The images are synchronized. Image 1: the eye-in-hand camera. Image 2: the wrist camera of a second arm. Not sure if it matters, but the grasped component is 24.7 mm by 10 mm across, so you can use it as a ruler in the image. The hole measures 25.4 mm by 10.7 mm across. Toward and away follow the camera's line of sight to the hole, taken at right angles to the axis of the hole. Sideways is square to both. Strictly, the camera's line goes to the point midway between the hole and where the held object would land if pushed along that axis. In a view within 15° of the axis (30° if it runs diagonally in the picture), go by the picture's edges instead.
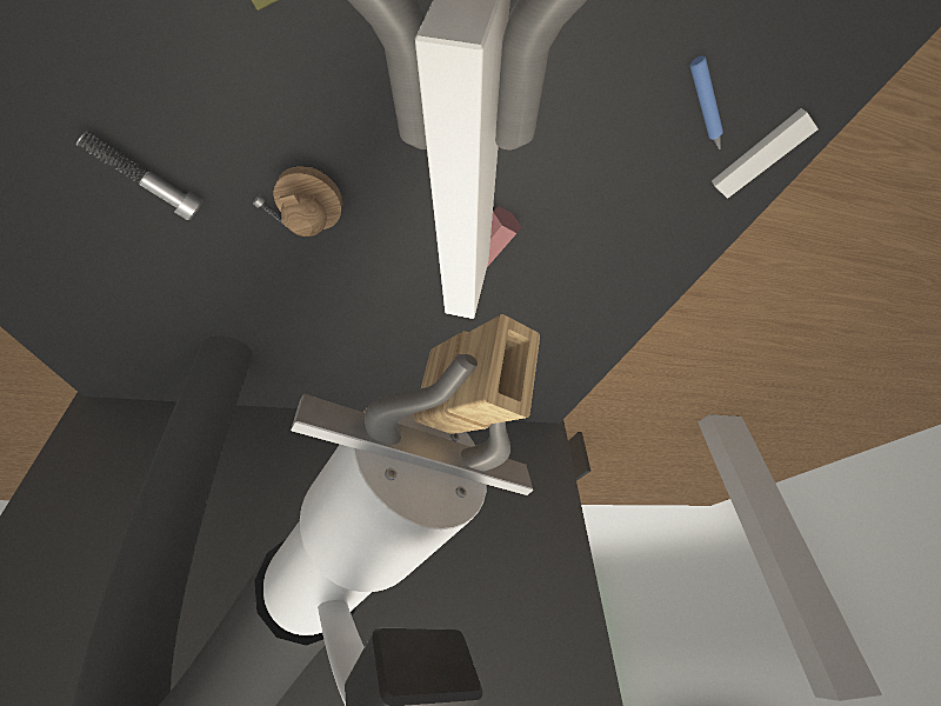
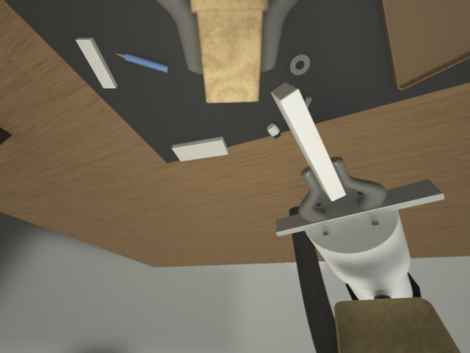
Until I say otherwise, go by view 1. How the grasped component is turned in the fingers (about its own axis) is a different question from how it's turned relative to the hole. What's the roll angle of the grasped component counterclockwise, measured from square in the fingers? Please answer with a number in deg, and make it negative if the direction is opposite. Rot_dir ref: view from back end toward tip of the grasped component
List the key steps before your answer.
Across its tip, its midline runs from [454, 283] to [480, 288]
Square in the fingers, that would run from [454, 285] to [480, 285]
So it's rolled about 13° clockwise
Final answer: -13

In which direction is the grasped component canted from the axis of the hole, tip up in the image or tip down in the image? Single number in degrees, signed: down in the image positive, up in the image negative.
22

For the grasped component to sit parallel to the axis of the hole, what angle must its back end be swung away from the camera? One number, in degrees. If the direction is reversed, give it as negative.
25

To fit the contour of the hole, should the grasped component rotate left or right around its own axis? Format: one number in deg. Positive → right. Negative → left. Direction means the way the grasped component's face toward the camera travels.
2

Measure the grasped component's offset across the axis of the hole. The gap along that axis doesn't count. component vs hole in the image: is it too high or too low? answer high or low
high

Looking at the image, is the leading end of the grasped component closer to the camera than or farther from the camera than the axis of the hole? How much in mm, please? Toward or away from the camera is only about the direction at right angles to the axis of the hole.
5.7 mm closer

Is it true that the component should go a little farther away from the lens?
Yes

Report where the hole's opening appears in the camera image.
[514, 364]

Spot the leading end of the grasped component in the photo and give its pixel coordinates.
[467, 285]

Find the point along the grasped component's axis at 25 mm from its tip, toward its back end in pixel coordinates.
[467, 237]

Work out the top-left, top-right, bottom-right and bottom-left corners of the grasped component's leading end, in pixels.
[462, 255], [487, 260], [472, 318], [446, 312]

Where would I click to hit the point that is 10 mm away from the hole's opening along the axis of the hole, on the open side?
[533, 358]

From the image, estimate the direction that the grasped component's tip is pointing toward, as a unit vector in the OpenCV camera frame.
[-0.01, 0.39, 0.92]

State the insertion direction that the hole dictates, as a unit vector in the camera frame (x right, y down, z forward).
[-0.54, 0.25, 0.80]

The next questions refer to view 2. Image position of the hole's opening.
[232, 92]

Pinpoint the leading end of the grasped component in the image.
[283, 90]

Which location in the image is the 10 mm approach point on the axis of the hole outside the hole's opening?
[232, 114]

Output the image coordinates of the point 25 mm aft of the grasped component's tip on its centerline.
[301, 127]

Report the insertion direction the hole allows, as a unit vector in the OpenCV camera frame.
[-0.02, -0.82, -0.57]

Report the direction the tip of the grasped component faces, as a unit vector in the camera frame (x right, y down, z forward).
[-0.56, -0.68, -0.47]

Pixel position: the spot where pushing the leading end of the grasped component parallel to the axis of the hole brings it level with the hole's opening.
[283, 83]

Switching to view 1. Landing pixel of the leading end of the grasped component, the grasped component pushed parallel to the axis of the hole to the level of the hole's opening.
[462, 289]

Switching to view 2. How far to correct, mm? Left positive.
24.7 mm

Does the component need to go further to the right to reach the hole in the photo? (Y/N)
N

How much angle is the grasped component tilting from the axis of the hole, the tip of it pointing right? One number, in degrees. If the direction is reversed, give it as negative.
-33

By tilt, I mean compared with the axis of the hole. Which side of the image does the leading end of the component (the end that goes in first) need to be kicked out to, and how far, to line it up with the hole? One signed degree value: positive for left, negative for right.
-33°
